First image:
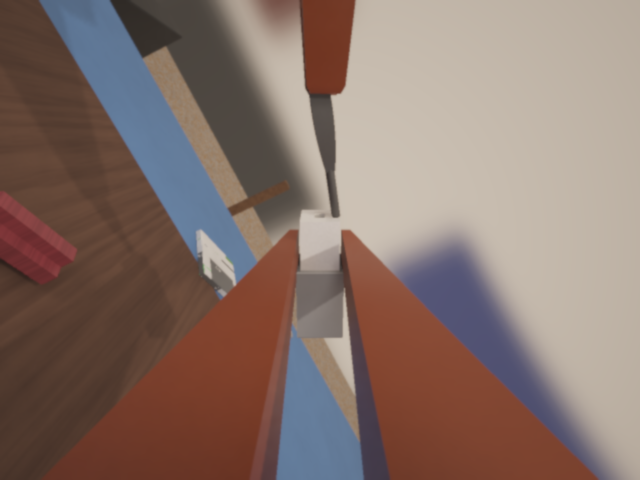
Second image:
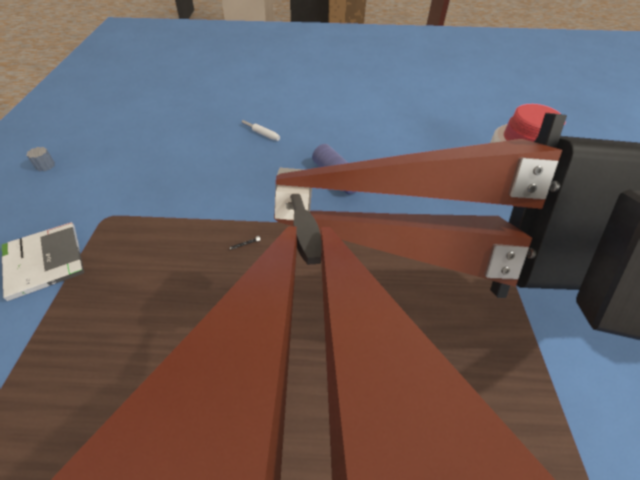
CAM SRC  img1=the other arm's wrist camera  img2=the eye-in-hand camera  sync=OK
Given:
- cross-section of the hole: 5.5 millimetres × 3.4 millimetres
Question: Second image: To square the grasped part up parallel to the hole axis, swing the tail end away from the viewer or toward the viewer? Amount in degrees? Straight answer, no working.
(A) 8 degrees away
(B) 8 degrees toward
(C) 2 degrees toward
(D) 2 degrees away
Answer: B
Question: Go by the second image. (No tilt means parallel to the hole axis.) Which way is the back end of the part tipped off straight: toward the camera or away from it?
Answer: The back end is tipped away from the camera.
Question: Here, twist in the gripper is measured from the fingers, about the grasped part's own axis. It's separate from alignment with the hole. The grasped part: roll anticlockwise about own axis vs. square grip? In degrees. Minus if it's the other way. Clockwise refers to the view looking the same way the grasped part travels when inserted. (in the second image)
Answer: -1
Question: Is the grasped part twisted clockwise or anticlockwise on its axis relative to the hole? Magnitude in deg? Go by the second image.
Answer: 4 degrees anticlockwise
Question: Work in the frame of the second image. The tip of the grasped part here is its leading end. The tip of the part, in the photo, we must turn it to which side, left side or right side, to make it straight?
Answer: right
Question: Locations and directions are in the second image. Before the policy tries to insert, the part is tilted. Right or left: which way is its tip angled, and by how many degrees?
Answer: Left, 11 degrees
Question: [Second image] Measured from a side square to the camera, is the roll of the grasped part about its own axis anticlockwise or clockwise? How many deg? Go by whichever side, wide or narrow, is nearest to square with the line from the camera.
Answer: 15 degrees clockwise
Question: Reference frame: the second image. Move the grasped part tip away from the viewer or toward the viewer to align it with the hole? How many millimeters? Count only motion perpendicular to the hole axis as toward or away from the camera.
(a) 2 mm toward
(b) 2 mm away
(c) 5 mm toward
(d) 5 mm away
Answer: d
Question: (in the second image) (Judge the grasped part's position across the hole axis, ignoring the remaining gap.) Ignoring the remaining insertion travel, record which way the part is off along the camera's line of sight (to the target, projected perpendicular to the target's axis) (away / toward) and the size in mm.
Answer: Toward, 5 mm
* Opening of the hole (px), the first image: [319, 215]
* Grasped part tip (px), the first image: [335, 215]
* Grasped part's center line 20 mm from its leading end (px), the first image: [327, 153]
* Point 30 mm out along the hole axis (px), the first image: [319, 117]
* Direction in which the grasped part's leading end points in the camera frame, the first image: [0.14, 0.86, 0.48]
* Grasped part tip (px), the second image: [295, 196]
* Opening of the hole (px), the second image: [291, 206]
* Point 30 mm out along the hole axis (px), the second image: [287, 232]
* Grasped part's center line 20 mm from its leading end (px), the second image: [302, 218]
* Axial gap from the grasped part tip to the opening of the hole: 1 mm
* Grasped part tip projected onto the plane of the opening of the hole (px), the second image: [295, 195]
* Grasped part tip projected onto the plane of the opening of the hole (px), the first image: [335, 216]
